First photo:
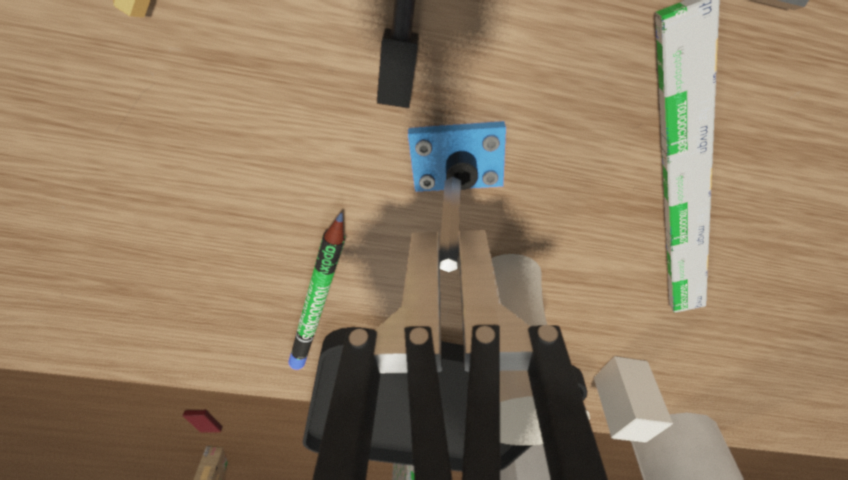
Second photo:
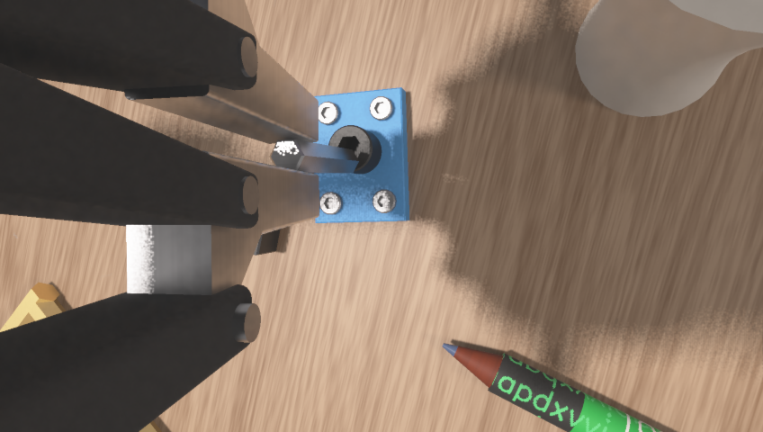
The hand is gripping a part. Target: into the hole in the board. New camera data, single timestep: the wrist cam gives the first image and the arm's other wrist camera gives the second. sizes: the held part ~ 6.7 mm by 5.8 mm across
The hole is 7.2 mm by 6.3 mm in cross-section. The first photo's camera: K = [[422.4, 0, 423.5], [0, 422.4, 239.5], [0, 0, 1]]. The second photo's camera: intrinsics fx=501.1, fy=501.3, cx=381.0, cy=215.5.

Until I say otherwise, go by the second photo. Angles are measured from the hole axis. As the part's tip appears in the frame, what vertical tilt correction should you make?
Tip tilted down
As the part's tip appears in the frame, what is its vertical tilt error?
Tip tilted up
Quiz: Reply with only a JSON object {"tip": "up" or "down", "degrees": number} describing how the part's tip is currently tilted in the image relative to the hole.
{"tip": "up", "degrees": 2}
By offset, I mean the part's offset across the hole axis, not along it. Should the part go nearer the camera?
No
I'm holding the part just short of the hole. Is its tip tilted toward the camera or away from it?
Away from the camera.
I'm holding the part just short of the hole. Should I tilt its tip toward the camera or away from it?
Toward the camera.
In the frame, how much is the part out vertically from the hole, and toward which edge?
3.4 mm, toward the bottom edge
